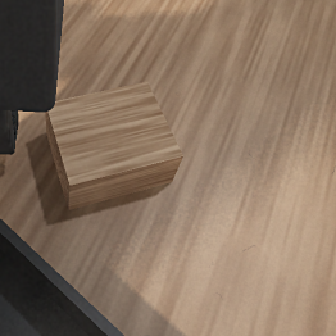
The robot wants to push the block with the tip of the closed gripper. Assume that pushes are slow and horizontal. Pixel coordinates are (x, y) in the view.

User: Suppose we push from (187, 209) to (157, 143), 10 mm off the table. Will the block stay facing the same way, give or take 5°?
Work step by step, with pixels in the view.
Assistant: In the view, it goes mostly up.
The center of mass is at (109, 143).
The push's line passes right of the center of mass.
Pushing up, right of the center of mass, turns it counterclockwise.
Answer: No.
